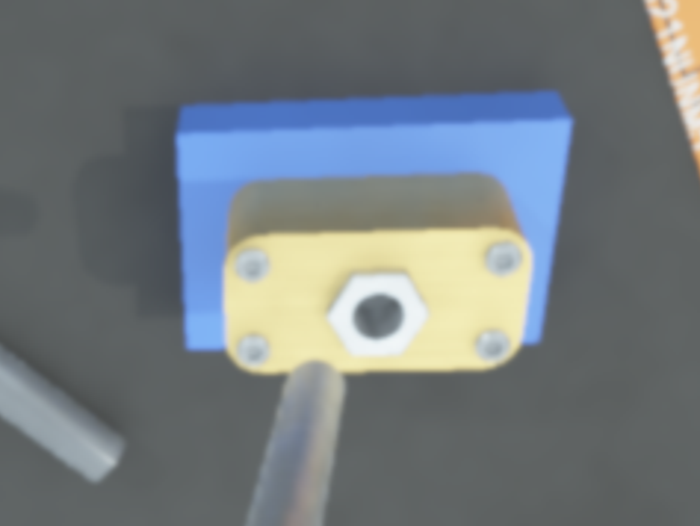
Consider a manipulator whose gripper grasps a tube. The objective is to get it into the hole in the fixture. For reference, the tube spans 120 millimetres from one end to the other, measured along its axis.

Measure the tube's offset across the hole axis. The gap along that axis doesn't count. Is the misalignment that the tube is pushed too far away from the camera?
No
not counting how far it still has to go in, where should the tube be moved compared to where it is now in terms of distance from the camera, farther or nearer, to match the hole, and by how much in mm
farther, 5.7 mm
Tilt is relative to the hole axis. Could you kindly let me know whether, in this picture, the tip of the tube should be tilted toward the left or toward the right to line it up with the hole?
The tip should be tilted toward the left.
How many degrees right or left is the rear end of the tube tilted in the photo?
5.1° left.
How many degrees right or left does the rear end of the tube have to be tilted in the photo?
5.1° right.
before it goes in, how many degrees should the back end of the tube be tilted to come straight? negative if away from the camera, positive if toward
-10.7°
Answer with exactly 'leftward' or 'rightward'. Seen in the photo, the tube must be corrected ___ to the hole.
rightward
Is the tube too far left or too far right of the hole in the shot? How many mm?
Left, 12.4 mm
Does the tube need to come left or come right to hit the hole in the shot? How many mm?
Right, 12.4 mm
